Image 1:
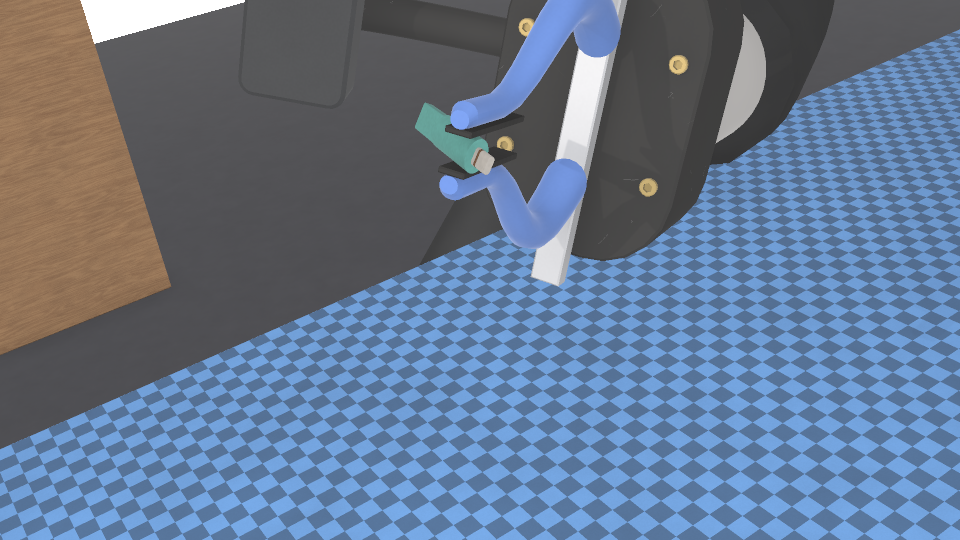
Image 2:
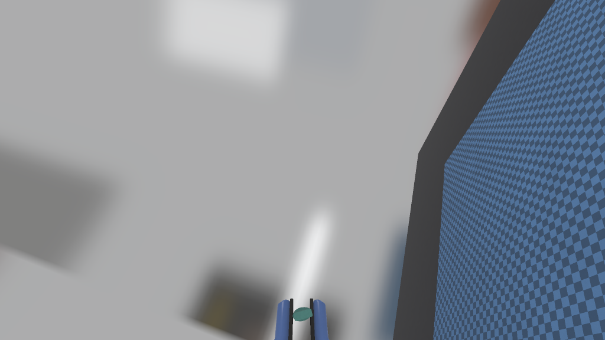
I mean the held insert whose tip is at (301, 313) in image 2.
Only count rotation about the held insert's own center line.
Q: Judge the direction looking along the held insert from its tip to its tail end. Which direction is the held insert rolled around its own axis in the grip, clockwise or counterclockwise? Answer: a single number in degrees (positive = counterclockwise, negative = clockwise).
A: -14
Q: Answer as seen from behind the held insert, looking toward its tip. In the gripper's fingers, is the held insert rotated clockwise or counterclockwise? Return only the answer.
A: Counterclockwise
